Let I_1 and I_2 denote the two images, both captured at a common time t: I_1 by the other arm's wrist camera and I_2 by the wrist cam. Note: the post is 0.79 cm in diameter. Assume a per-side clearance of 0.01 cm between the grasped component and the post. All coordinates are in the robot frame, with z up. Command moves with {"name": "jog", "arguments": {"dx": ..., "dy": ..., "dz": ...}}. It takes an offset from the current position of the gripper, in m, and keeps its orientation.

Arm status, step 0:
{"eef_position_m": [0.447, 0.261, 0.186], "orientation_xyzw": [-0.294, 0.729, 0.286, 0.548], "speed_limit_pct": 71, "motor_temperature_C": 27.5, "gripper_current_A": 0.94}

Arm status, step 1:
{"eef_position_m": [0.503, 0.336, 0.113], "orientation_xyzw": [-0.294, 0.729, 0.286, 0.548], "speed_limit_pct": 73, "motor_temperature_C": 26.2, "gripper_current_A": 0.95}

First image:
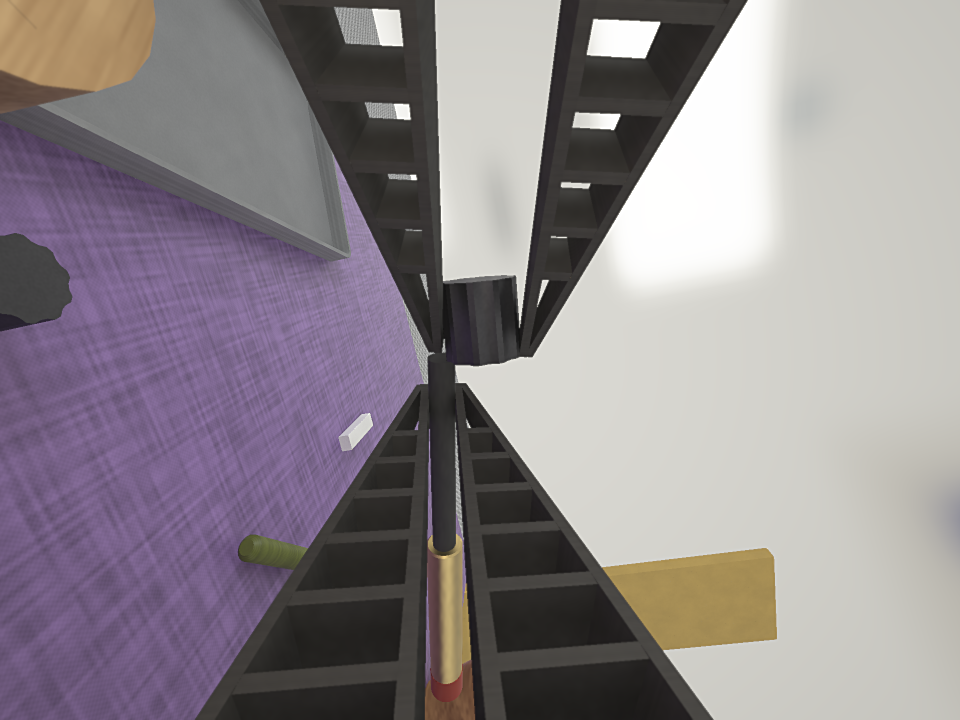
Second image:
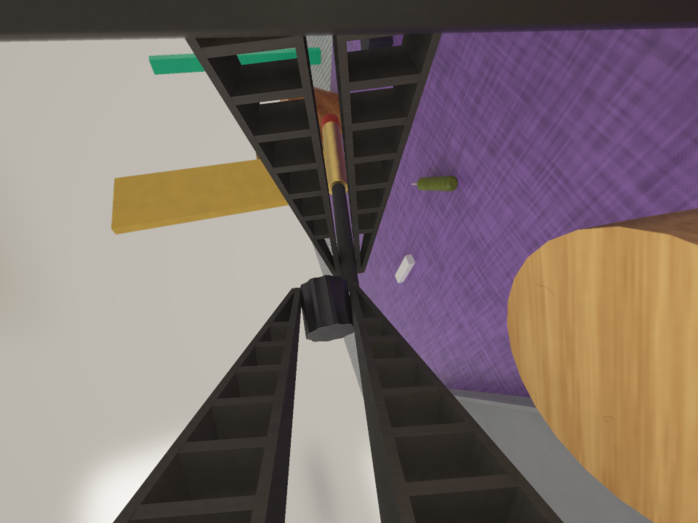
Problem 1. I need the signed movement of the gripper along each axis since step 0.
[0.056, 0.075, -0.073]
